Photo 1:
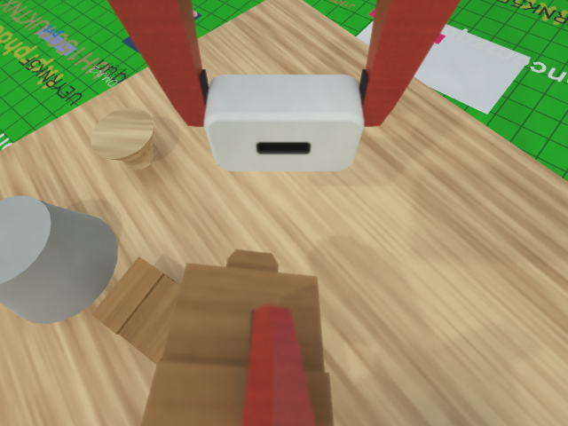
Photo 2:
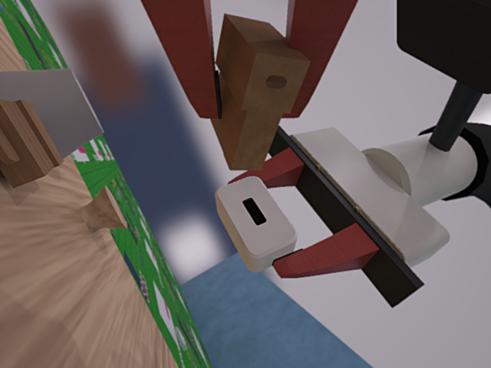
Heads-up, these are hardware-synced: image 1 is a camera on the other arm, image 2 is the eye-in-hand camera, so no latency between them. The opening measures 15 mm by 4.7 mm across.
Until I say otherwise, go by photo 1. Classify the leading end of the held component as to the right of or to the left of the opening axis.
left
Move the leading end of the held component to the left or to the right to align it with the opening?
right
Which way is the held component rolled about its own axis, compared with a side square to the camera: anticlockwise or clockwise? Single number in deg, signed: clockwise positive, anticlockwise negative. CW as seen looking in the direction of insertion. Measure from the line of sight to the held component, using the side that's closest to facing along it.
3
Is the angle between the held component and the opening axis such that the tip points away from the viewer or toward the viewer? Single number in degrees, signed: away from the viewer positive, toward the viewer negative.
17
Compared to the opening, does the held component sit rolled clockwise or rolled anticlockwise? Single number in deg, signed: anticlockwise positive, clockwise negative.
-10
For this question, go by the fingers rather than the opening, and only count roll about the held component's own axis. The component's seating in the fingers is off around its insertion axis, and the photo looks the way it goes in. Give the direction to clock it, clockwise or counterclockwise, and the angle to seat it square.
clockwise, 19°
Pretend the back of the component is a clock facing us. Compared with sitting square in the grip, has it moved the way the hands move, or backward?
It has moved backward, 19°.
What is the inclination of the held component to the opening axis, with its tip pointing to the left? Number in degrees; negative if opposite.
-1
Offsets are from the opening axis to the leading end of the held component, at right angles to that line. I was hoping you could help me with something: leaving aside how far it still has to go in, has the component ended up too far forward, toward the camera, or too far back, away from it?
back
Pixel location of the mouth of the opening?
x=283, y=148
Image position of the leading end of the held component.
x=253, y=253
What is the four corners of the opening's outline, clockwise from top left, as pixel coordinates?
x=257, y=143, x=309, y=143, x=308, y=153, x=258, y=153
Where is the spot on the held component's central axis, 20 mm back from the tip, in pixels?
x=247, y=322
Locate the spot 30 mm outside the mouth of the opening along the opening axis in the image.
x=283, y=242
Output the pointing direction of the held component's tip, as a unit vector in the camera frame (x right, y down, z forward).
[0.01, -0.71, 0.70]
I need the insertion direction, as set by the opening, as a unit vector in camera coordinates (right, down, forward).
[0.00, -0.89, 0.46]
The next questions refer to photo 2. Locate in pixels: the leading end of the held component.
x=228, y=161
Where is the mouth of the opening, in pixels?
x=254, y=211
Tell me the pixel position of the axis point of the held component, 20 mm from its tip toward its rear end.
x=240, y=119
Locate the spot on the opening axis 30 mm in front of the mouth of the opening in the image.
x=255, y=168
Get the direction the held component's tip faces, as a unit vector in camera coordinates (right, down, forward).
[-0.25, 0.72, 0.65]
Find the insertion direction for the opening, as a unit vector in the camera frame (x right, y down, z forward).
[0.01, 0.64, 0.77]
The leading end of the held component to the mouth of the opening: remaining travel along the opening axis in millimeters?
30.2 mm
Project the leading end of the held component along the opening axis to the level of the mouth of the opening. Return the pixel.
x=232, y=204
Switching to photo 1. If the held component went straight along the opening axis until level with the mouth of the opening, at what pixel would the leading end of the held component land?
x=257, y=164
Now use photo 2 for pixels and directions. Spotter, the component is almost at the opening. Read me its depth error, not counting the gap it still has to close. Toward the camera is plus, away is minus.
-4.1 mm
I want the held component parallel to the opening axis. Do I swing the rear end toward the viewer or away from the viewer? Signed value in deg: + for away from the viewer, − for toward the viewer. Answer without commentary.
-8
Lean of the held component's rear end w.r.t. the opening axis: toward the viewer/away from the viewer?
away
